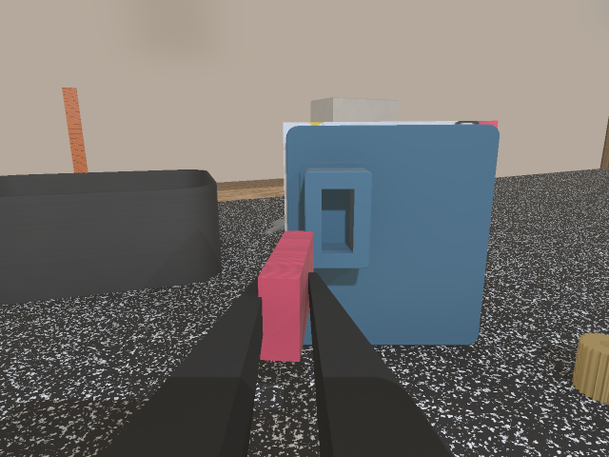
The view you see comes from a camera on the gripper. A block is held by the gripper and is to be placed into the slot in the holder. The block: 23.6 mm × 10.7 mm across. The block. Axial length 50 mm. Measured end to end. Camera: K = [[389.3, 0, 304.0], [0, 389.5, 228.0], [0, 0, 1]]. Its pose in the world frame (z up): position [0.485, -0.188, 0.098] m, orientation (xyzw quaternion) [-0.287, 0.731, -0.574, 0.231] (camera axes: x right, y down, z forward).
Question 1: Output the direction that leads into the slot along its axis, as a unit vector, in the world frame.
[0.67, -0.74, 0.00]

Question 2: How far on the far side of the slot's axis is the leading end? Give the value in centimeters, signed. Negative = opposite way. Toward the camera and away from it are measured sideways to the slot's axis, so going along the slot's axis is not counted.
1.3

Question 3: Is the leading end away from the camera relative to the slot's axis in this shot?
yes

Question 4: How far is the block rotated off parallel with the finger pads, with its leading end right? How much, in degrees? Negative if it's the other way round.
7

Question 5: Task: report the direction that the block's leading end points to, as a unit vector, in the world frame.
[0.61, -0.79, 0.00]

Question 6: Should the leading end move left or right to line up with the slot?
right

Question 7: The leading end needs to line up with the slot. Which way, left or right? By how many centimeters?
1.6 cm right

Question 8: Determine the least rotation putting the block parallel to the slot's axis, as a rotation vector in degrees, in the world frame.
[0, 0, 5]

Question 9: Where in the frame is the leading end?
(299, 260)

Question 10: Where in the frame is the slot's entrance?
(337, 221)

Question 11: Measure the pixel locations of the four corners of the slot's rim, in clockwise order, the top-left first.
(321, 189), (354, 188), (353, 253), (321, 253)

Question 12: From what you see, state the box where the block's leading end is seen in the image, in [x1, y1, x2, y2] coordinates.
[285, 230, 313, 289]

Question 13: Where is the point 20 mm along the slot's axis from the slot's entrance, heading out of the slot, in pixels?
(341, 234)

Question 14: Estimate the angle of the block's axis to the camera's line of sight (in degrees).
19

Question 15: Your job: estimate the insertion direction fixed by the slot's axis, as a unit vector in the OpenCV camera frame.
[0.01, -0.23, 0.97]

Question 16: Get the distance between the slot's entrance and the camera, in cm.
15.0 cm

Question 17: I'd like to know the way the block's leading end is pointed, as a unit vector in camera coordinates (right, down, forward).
[0.09, -0.23, 0.97]

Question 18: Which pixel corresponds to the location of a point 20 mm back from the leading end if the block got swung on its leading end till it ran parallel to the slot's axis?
(297, 279)

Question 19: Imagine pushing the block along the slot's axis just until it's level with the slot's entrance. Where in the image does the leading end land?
(299, 258)
